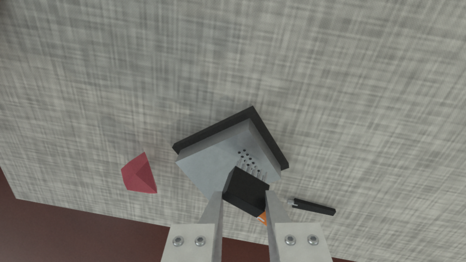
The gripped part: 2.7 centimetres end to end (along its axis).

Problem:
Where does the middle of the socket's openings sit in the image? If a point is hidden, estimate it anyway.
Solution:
(249, 162)

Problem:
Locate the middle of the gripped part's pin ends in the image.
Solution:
(252, 167)

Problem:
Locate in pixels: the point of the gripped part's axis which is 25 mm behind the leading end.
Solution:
(242, 202)

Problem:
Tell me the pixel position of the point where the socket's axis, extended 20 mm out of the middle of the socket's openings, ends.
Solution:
(247, 186)

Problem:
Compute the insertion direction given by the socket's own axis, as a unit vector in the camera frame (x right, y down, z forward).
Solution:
[0.11, -0.54, 0.83]

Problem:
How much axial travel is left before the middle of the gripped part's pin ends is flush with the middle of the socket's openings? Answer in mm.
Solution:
6 mm

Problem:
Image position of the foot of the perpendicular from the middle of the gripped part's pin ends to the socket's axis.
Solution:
(248, 168)

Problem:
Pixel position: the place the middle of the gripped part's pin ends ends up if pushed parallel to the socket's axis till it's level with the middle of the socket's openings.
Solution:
(252, 160)

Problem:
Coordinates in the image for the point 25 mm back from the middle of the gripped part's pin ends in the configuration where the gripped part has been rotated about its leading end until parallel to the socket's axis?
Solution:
(250, 200)

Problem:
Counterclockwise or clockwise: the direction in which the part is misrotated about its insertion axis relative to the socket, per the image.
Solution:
counterclockwise

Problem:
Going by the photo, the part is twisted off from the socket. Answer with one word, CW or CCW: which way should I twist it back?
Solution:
CW

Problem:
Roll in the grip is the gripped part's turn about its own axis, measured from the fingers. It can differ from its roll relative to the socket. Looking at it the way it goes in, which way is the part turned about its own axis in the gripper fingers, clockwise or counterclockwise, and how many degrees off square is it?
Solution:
30° clockwise

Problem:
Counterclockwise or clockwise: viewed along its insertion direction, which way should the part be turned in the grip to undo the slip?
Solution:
It should be turned counterclockwise in the grip.

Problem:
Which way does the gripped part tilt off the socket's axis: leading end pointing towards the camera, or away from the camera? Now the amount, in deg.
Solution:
towards, 6 degrees

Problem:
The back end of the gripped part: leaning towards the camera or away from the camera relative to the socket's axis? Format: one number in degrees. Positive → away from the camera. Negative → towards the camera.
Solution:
+6

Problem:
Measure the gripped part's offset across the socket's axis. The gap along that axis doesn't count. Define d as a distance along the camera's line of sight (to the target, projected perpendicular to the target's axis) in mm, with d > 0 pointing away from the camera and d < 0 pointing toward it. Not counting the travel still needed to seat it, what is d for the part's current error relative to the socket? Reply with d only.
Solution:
-1

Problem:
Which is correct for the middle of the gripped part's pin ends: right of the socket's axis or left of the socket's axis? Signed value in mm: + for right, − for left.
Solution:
+2

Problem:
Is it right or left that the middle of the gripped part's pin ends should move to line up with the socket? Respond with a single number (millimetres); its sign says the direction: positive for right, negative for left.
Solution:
-2

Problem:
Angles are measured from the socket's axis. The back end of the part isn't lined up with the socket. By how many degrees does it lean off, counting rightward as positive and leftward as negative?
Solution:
-8°

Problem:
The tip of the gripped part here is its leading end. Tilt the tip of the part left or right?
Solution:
Left
